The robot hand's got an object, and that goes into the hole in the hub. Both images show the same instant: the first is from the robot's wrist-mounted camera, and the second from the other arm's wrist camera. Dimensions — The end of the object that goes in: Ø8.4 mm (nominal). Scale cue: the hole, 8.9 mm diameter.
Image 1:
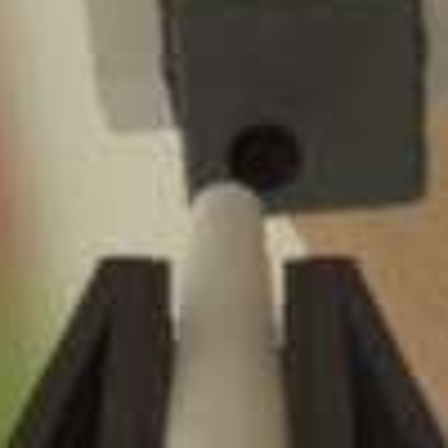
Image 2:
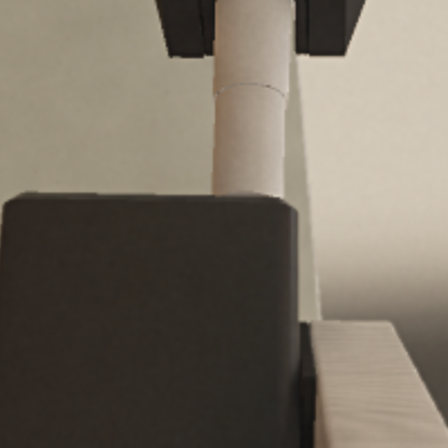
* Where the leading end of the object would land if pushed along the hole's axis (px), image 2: [245, 277]
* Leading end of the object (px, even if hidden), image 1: [227, 216]
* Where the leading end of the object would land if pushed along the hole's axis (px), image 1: [225, 185]
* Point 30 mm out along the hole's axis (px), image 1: [277, 270]
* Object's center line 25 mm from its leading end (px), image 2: [253, 23]
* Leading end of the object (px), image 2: [246, 206]
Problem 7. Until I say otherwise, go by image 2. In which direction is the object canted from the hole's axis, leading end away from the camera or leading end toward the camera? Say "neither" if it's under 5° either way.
neither
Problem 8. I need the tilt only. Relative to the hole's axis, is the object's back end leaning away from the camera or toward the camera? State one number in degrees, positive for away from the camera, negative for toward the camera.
-1.0
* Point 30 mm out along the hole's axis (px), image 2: [209, 38]
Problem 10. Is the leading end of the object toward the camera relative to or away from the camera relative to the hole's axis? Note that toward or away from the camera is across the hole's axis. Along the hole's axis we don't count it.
Away
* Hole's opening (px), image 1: [264, 158]
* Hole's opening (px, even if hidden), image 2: [203, 266]
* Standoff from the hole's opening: 0.91 cm
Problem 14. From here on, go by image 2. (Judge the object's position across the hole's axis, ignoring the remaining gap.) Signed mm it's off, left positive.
-4.8 mm
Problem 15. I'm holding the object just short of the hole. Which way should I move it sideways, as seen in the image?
Left.
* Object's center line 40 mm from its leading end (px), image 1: [227, 395]
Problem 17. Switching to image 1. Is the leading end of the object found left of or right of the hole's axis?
Left
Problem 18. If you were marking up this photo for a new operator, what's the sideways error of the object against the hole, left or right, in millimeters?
Left, 4.8 mm
